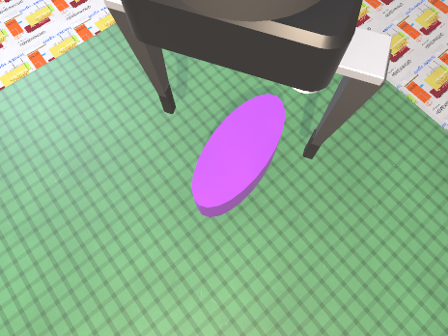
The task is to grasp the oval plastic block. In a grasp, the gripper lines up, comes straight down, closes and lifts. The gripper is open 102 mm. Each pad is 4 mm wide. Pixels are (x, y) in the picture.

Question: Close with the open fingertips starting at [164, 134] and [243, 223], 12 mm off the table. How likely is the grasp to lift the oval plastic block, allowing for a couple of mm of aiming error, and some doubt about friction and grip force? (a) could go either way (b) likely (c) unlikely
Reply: a
